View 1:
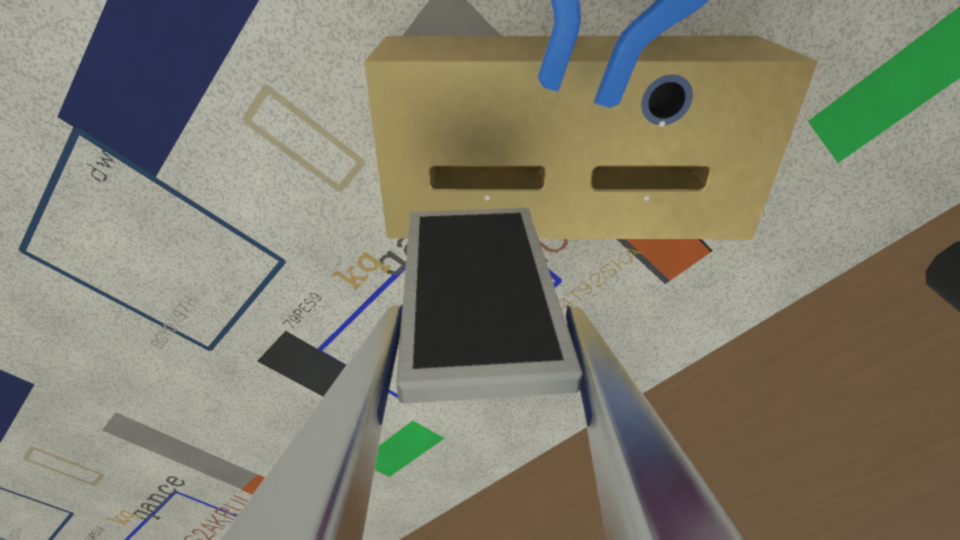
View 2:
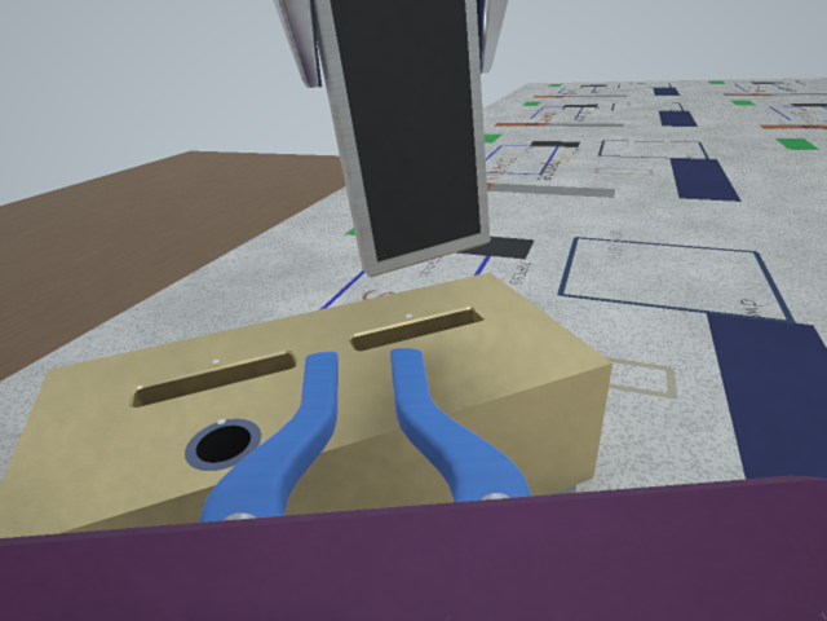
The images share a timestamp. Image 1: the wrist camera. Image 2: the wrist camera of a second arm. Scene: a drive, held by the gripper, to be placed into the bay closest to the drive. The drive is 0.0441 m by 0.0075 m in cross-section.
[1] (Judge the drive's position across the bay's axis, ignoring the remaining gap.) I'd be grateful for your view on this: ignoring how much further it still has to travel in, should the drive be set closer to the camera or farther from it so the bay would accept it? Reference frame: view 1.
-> closer
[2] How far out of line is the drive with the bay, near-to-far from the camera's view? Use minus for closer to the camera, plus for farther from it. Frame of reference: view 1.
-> +5 mm
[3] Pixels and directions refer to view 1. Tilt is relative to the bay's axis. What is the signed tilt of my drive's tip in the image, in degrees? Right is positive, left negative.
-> -5°
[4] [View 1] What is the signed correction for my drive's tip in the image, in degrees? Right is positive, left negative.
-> 5°
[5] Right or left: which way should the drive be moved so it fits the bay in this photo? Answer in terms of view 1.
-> right
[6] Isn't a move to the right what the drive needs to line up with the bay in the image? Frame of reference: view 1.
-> Yes
